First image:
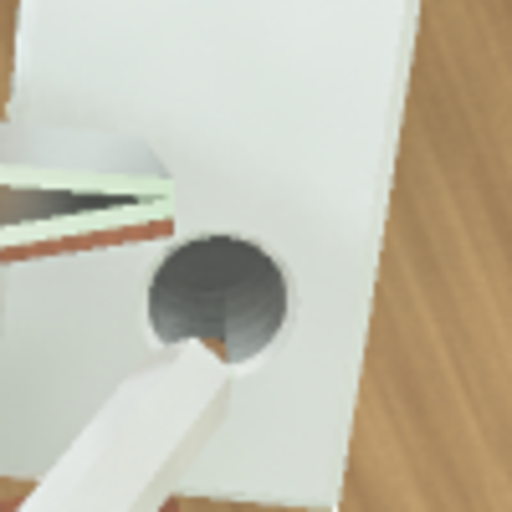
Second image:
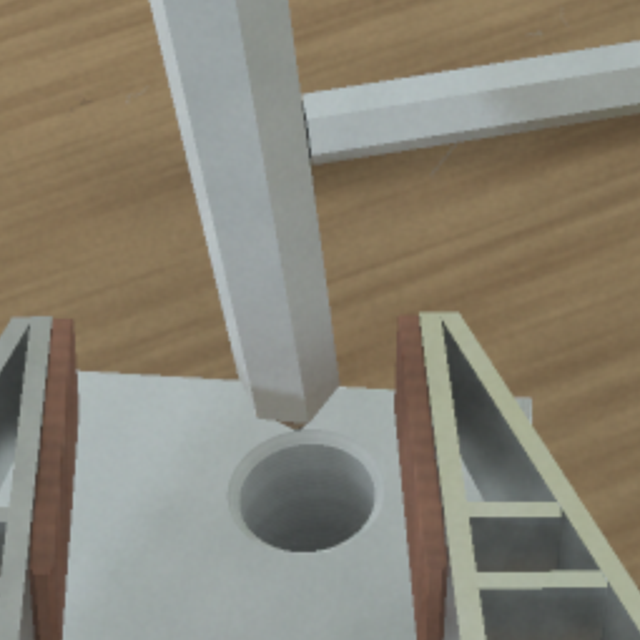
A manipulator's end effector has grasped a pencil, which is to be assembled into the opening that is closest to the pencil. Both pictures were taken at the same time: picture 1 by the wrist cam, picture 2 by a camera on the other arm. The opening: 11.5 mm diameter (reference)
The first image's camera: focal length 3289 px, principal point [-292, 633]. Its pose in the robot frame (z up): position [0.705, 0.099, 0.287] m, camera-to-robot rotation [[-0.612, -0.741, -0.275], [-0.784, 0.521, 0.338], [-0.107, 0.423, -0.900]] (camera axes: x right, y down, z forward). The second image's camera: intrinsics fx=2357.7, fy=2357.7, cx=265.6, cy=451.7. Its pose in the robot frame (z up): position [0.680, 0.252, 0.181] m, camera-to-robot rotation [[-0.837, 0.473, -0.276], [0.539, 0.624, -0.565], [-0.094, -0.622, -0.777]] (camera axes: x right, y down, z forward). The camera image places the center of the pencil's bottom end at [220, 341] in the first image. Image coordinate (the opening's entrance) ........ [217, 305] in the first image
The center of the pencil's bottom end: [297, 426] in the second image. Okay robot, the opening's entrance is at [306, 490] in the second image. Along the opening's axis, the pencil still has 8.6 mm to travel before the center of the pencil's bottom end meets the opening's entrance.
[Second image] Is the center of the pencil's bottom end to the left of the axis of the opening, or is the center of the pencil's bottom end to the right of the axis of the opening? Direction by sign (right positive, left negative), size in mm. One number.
0.0
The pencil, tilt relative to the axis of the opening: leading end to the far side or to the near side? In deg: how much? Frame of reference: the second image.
17.4 degrees to the far side
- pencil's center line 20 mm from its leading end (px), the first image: [149, 433]
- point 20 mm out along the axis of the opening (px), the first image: [225, 391]
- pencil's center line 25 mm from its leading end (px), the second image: [273, 295]
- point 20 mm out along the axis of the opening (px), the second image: [285, 332]
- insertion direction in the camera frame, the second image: [0.09, 0.62, 0.78]
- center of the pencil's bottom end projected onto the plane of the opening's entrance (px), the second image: [306, 490]
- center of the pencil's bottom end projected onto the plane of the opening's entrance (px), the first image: [217, 305]
